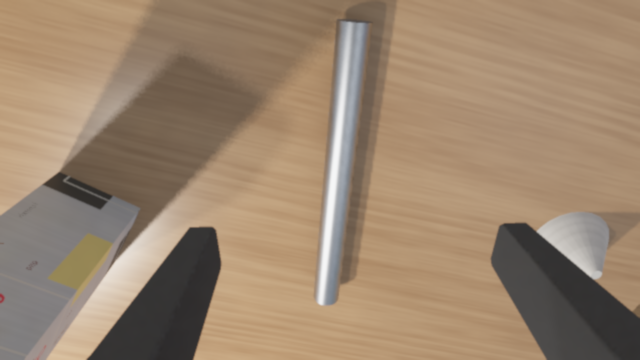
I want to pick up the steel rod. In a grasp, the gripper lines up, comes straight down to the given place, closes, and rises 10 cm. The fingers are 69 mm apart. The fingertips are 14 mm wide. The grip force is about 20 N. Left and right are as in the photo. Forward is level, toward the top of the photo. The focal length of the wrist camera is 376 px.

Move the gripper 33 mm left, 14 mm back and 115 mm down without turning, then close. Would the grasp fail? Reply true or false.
true

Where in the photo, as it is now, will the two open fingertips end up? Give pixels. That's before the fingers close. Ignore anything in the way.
[207, 134] and [336, 133]

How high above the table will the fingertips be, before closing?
10 mm

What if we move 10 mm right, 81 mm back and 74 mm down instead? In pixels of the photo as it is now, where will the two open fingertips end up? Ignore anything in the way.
[289, 282] and [420, 281]

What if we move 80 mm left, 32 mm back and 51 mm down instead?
[58, 232] and [228, 230]
